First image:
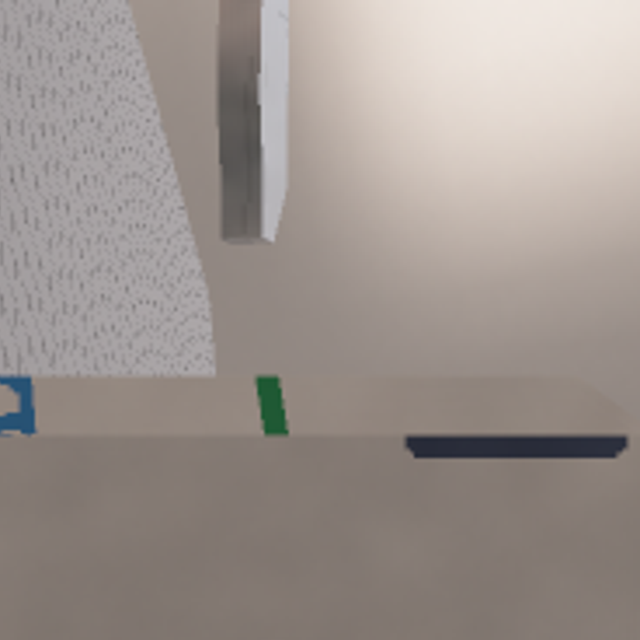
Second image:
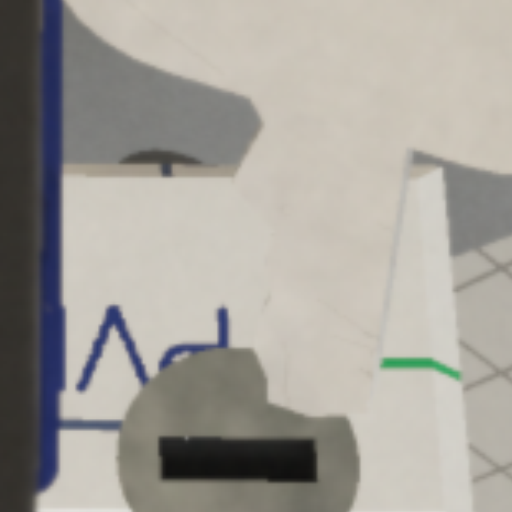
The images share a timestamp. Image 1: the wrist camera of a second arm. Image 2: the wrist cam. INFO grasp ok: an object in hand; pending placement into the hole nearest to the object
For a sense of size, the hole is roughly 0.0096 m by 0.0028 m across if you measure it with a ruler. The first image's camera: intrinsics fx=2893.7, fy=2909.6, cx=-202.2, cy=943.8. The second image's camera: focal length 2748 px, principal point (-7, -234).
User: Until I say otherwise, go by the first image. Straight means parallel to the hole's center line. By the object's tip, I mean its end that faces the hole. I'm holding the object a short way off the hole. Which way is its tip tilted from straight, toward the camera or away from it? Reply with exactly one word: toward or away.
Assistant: away
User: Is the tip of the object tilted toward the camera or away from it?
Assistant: away
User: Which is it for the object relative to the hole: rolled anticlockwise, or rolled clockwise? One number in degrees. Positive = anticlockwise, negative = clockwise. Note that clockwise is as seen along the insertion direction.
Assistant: -21
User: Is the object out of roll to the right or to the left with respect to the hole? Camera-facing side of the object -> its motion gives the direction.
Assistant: Left
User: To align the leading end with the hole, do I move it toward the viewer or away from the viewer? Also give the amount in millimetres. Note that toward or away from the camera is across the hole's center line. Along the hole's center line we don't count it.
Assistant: Toward, 3 mm
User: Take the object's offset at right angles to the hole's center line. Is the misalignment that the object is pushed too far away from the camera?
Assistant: Yes
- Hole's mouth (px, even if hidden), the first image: (233, 485)
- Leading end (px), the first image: (247, 240)
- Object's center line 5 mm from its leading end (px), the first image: (248, 135)
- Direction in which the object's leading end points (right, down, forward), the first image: [0.01, 0.99, 0.12]
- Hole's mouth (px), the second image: (238, 459)
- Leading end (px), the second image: (295, 393)
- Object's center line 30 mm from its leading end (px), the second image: (320, 133)
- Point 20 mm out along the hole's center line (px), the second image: (257, 316)
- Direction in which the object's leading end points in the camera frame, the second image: [0.05, 0.61, 0.79]
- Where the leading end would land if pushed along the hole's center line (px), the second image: (281, 474)
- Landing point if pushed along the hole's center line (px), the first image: (243, 489)
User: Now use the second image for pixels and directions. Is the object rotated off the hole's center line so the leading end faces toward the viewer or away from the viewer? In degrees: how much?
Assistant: 0 degrees
